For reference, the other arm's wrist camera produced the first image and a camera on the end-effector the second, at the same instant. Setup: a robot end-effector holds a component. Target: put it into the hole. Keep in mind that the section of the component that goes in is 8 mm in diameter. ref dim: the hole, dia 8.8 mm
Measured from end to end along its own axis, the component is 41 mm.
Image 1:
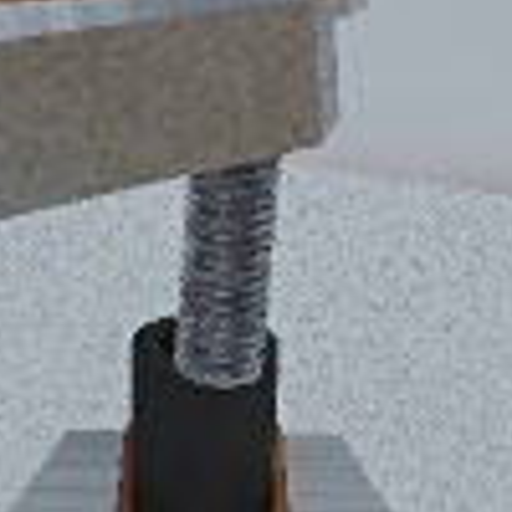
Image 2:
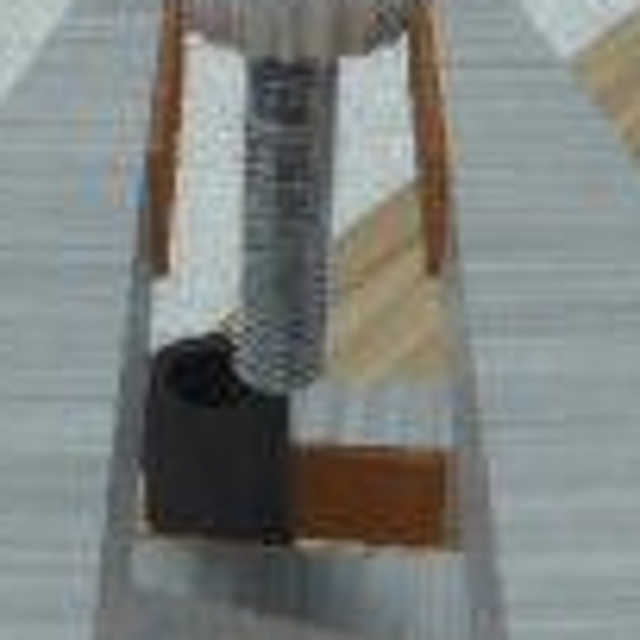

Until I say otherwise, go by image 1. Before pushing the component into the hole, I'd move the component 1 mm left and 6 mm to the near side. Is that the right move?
Not yet. That move goes the wrong way. Tilt the component's rear end 3 deg left, pivoting on its tip. Shift the component 1 mm left and 6 mm to the far side. Then guide it straight in.
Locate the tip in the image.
(218, 366)
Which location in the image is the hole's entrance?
(205, 342)
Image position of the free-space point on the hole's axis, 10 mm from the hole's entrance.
(207, 240)
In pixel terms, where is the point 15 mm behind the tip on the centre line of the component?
(231, 209)
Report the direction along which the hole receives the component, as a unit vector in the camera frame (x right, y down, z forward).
[-0.02, 0.90, 0.45]
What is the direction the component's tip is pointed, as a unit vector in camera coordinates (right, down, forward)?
[-0.08, 0.88, 0.47]
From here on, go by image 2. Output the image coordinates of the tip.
(280, 370)
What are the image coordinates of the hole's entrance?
(214, 377)
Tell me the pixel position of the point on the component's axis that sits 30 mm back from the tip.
(293, 58)
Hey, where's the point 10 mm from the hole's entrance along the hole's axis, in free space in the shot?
(211, 282)
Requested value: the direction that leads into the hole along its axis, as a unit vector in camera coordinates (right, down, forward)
[-0.02, 0.92, 0.38]
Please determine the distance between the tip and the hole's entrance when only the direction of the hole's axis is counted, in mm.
0 mm
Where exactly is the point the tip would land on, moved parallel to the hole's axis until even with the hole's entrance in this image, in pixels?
(280, 374)
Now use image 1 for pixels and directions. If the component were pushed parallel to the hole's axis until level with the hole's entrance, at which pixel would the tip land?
(218, 370)
